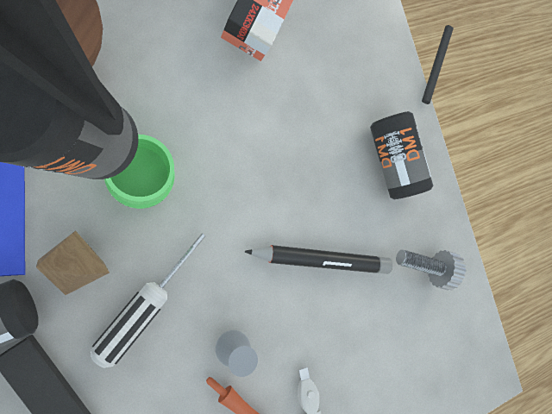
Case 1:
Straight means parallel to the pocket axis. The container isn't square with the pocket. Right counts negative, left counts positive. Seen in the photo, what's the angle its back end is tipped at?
18°
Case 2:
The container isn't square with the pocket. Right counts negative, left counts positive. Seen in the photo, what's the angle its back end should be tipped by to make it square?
-18°
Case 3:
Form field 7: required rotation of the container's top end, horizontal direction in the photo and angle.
Right, 18°
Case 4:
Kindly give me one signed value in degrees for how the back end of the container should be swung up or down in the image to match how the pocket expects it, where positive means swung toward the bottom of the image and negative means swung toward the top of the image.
-3°
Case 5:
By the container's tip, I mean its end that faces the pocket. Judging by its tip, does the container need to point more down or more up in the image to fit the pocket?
down
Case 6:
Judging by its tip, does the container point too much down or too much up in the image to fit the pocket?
up
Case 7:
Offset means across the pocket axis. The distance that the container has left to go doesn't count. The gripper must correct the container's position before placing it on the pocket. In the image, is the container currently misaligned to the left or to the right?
To the left
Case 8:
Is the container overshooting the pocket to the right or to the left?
left
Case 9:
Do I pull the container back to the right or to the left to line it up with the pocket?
right
